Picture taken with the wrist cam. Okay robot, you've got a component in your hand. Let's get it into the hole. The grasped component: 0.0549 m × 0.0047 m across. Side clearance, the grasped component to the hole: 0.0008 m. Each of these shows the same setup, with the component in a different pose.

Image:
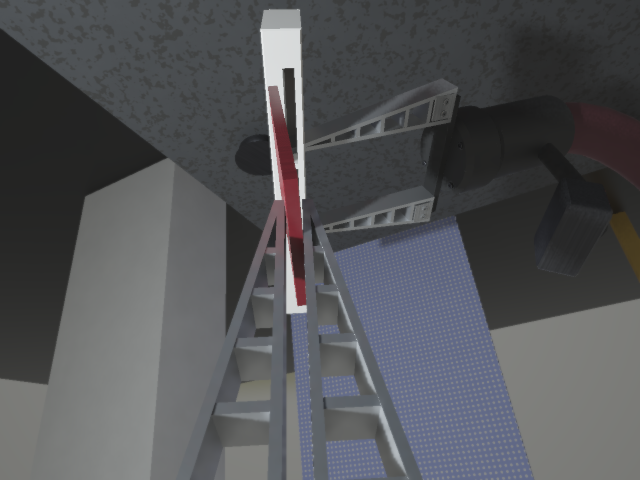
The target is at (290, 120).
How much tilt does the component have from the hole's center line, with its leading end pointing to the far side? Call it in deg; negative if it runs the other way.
+4

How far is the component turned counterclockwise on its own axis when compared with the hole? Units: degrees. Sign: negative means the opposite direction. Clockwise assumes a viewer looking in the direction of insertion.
+2

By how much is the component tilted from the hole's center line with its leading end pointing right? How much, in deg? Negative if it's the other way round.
-5

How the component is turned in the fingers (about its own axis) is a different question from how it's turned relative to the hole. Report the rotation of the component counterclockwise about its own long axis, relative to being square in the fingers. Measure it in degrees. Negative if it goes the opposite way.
+2

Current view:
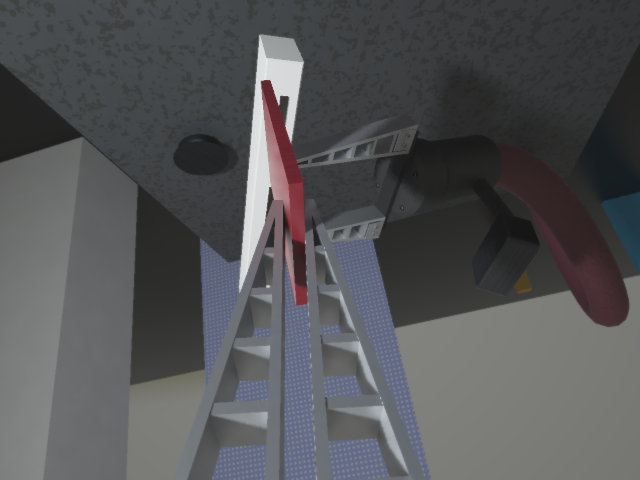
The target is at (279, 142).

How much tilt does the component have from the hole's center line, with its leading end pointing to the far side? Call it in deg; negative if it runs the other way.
+3

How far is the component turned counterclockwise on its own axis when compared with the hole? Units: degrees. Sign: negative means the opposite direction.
+10

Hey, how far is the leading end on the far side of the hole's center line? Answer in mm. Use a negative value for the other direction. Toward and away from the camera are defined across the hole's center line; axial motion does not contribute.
-20

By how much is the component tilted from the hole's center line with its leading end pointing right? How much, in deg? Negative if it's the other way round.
-1

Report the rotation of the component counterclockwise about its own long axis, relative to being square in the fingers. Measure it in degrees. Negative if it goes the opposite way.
0

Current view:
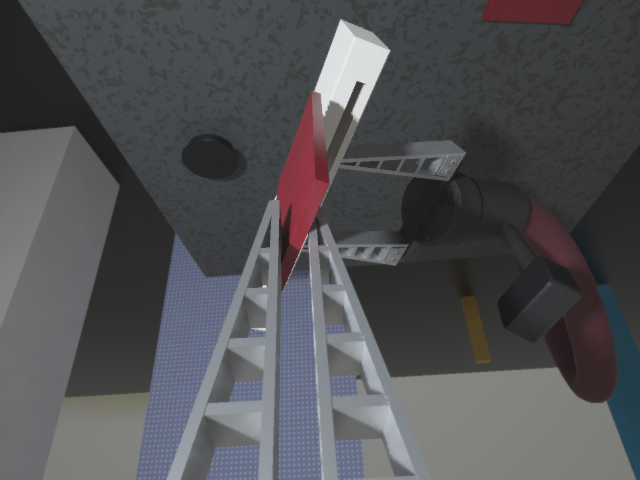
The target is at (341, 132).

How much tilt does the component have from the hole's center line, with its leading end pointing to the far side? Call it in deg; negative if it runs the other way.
+4

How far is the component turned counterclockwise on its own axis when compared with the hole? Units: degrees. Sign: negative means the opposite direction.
0

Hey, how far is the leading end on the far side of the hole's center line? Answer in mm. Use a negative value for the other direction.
-8

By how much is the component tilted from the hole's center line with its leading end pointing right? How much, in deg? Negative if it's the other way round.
+5

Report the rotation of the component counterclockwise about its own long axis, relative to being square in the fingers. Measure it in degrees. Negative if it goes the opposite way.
-21

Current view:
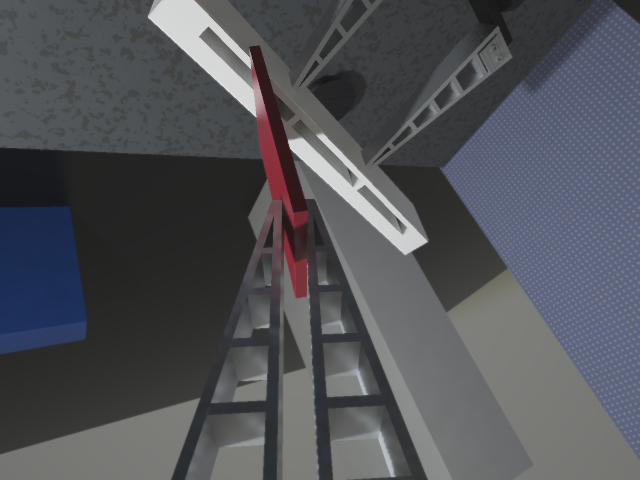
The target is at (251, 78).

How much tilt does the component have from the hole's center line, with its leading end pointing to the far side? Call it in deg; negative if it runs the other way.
-8

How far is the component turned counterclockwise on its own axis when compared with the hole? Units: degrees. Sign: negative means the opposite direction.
-39

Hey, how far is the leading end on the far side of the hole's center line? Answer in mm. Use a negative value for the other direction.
+9

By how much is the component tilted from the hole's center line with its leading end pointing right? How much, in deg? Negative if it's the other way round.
-6

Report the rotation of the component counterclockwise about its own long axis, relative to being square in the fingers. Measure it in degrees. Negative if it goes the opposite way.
-1

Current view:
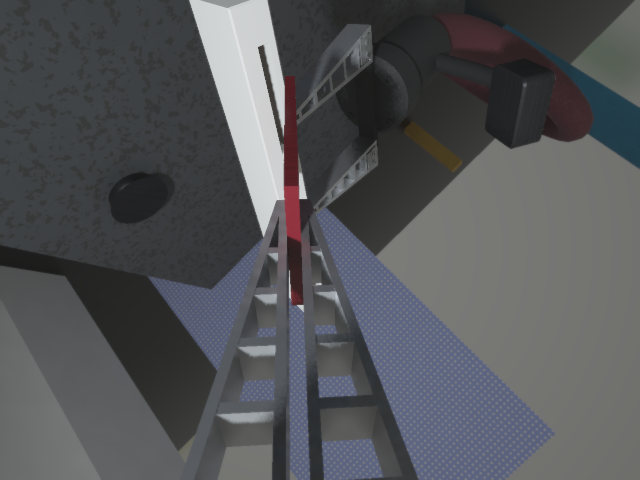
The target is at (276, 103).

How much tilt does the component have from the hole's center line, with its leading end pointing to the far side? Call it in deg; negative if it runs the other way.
+27

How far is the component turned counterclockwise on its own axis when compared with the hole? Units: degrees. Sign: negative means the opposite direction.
-9

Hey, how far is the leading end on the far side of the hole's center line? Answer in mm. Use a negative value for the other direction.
+10

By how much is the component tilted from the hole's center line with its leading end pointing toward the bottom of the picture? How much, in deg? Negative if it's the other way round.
-22

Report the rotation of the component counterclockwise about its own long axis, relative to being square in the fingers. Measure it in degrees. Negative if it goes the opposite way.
0
